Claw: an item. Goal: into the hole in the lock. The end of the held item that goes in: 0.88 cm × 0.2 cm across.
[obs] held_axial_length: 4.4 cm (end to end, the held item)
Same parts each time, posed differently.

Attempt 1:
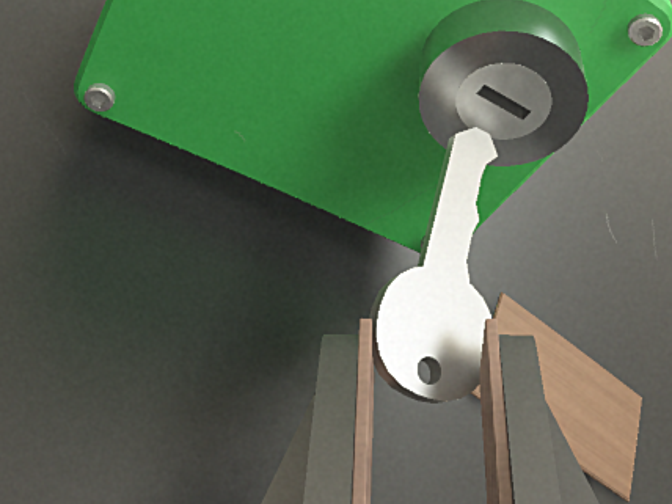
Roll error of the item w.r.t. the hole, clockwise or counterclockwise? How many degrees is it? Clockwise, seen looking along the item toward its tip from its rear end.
0 deg

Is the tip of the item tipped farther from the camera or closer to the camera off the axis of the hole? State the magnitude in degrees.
closer, 18 deg

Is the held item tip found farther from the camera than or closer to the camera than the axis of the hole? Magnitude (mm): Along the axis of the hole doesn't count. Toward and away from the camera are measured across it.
farther, 5.5 mm

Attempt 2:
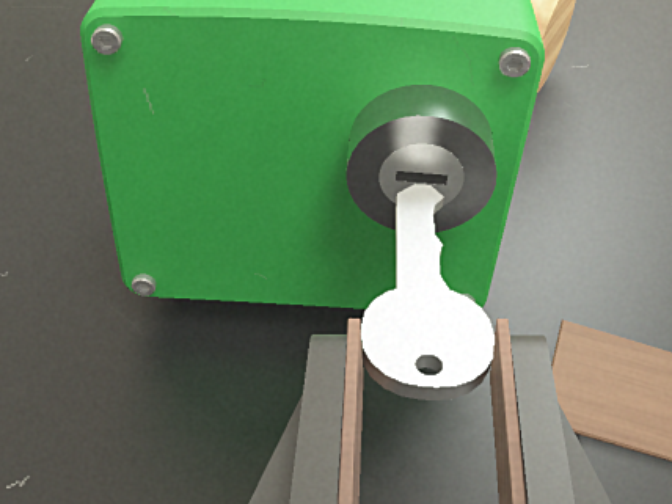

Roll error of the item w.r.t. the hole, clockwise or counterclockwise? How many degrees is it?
0 deg

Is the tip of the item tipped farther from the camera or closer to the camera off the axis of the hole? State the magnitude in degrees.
0 deg

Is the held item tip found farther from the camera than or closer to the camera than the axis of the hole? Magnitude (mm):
0.0 mm

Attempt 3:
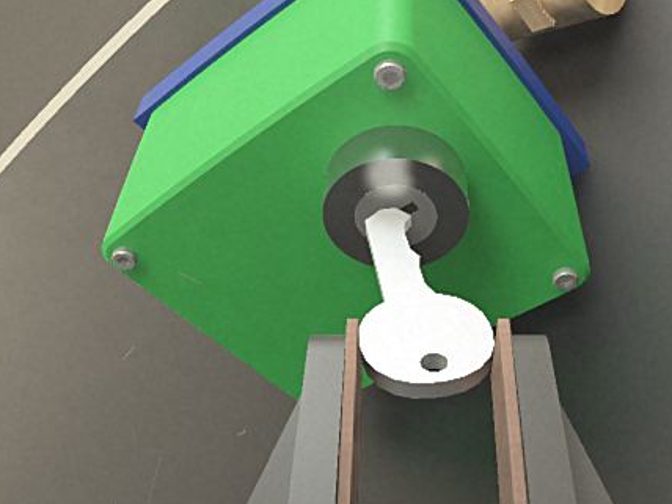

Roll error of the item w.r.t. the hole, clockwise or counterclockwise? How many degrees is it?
clockwise, 37 deg

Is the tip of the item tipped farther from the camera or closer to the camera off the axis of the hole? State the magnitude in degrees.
farther, 8 deg

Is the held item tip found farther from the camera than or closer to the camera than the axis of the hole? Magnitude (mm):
closer, 2.8 mm

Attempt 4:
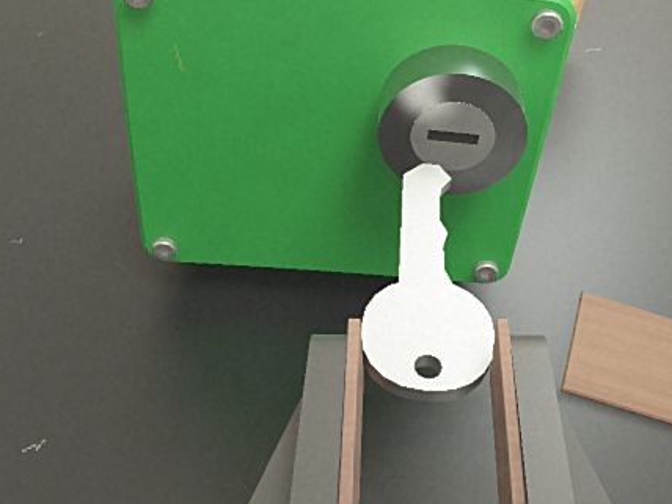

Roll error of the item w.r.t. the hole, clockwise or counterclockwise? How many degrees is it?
counterclockwise, 1 deg

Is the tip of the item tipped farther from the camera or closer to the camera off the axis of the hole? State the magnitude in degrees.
closer, 7 deg

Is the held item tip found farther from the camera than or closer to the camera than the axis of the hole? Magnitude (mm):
farther, 0.6 mm

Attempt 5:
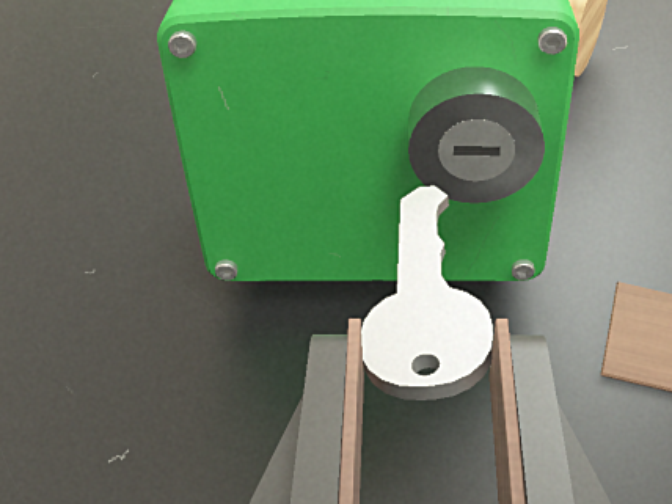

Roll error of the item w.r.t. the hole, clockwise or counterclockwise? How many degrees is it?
counterclockwise, 7 deg

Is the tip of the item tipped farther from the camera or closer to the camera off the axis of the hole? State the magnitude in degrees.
farther, 1 deg

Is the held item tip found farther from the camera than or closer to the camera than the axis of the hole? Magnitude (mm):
closer, 5.3 mm

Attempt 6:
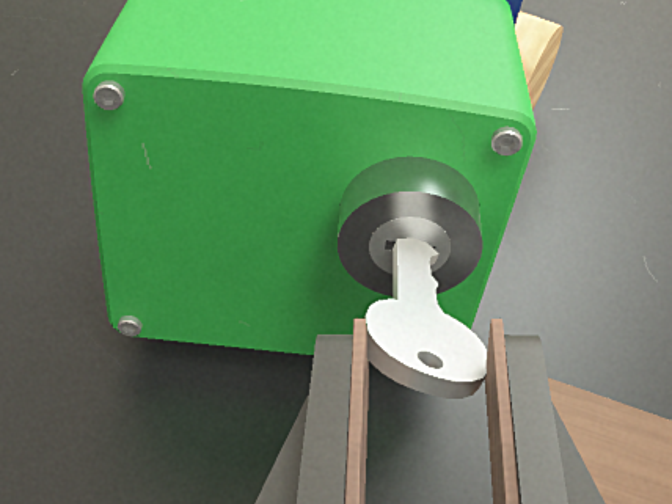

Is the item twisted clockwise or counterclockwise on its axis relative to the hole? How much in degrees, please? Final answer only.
clockwise, 12 deg

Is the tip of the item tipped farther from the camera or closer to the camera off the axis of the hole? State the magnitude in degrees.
farther, 18 deg

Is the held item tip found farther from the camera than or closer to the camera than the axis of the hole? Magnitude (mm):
closer, 1.2 mm

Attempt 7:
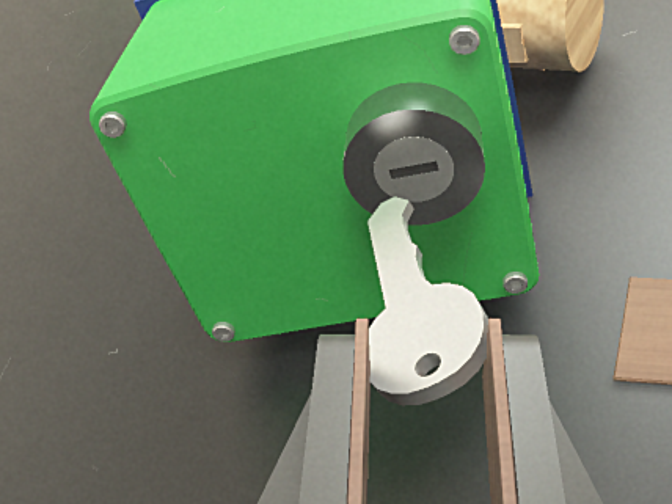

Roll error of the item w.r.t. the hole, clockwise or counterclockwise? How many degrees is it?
counterclockwise, 13 deg

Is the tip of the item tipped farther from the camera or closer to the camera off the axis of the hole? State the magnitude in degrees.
farther, 2 deg

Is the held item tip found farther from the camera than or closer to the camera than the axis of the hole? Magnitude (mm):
closer, 0.8 mm
